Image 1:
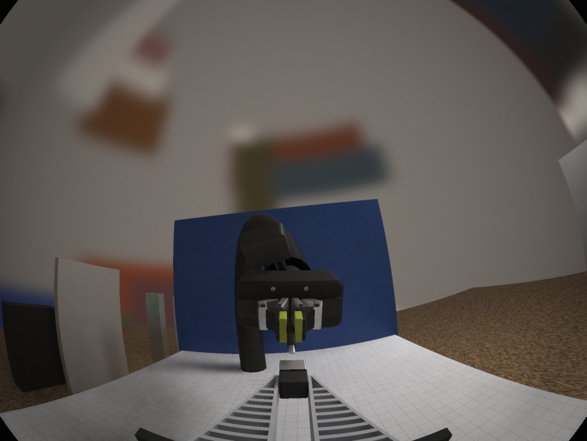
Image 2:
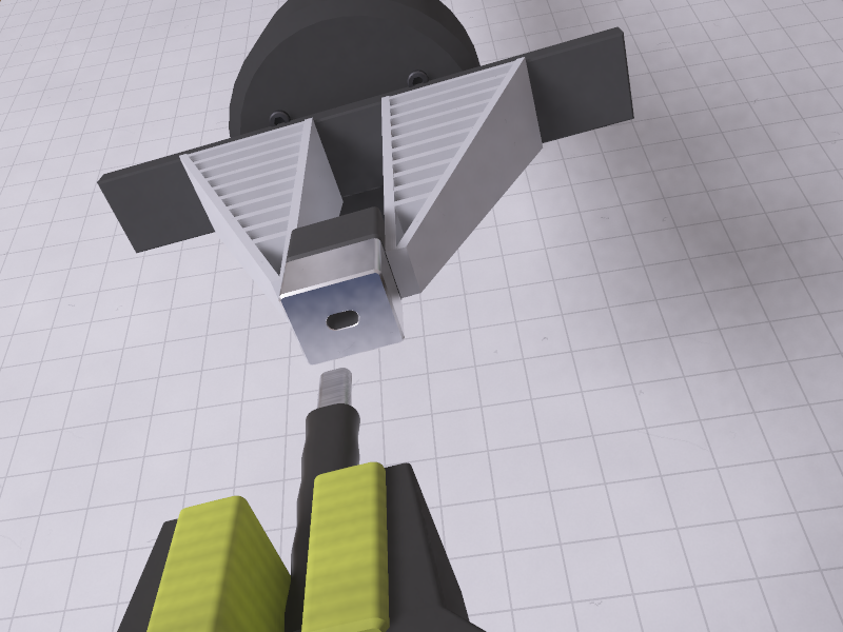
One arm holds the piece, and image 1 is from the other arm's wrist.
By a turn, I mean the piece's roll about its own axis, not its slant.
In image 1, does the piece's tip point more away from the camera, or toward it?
Toward

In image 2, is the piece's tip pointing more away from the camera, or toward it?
Away
